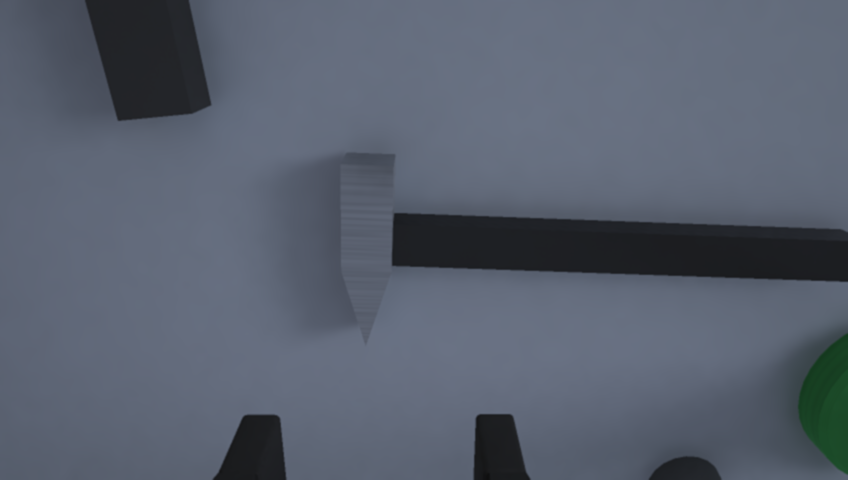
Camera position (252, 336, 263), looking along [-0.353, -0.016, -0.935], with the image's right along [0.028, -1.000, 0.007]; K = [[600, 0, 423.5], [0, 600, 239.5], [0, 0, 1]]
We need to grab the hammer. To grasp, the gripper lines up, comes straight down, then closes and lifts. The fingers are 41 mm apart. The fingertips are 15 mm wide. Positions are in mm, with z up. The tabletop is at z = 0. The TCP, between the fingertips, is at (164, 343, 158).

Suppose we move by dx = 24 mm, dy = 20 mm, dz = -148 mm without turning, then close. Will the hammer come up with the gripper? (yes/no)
yes

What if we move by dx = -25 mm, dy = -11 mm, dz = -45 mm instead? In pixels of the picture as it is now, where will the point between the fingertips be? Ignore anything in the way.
(426, 414)

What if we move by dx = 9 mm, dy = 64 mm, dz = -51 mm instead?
(169, 299)

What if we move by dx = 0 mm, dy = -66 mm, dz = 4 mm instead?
(692, 465)

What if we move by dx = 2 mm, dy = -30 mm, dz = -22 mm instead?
(505, 383)

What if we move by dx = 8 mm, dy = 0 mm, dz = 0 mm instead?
(379, 417)

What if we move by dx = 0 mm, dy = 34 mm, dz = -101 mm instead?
(305, 262)

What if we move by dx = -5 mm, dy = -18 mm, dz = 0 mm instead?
(460, 469)

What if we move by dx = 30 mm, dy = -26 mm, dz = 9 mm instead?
(514, 352)
